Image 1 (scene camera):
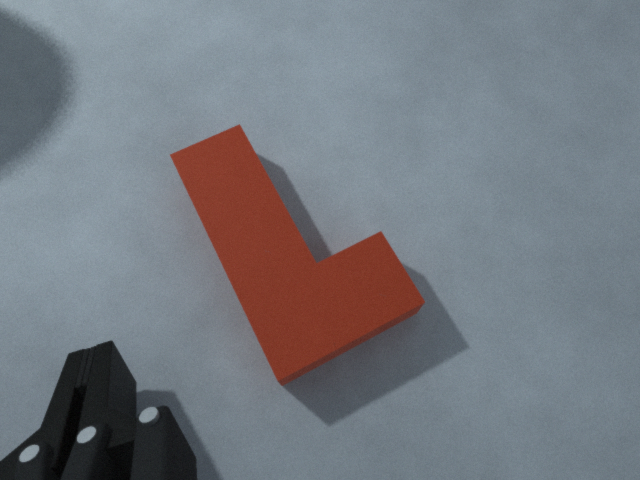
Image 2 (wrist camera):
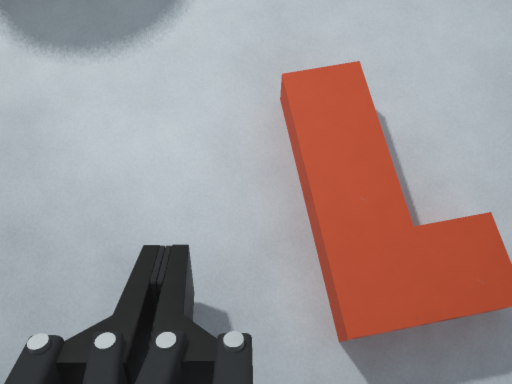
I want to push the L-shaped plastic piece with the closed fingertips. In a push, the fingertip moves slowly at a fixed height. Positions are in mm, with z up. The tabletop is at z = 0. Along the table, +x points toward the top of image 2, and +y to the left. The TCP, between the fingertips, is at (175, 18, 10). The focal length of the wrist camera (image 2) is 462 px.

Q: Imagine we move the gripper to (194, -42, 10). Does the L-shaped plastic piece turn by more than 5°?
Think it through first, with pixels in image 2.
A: The push goes from (169, 270) to (359, 209).
In image 2, it goes mostly right.
The center of mass is at (371, 208).
The push's line passes through the center of mass.
Pushing right, through the center of mass, slides it with almost no turn.
Answer: No
